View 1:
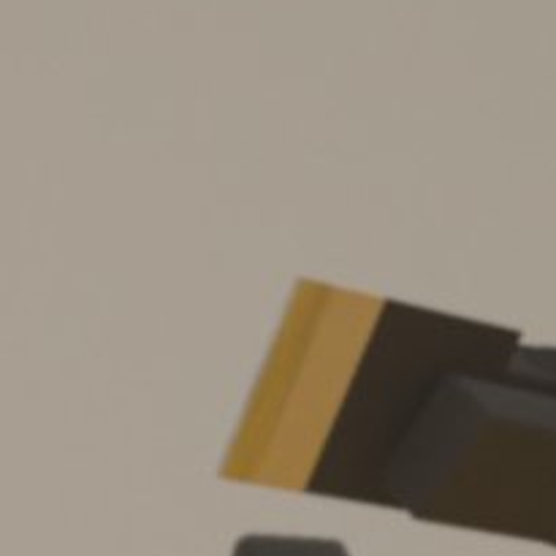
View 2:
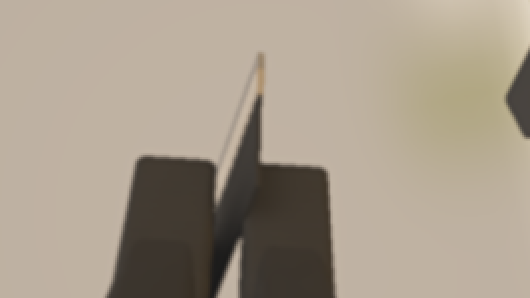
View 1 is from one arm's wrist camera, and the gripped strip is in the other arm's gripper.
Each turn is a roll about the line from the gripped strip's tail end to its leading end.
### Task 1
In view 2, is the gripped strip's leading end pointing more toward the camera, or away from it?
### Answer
away
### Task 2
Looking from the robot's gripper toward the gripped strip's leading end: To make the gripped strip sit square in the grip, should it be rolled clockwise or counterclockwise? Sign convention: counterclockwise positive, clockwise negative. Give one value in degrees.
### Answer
14
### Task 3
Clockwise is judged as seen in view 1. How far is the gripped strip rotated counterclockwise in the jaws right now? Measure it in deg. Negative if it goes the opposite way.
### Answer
14
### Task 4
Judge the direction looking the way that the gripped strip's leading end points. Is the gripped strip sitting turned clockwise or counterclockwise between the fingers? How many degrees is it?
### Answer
clockwise, 14 deg
